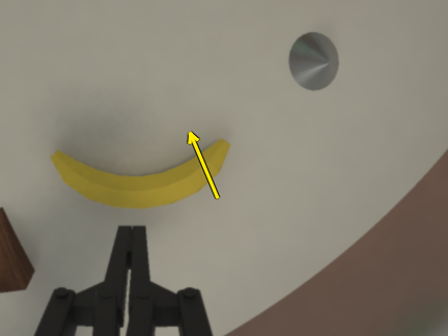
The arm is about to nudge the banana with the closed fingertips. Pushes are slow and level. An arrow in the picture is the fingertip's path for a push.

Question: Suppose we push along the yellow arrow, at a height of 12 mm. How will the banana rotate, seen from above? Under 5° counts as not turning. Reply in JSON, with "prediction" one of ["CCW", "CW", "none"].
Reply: {"prediction": "CCW"}

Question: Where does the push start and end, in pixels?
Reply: From (217, 197) to (190, 133)
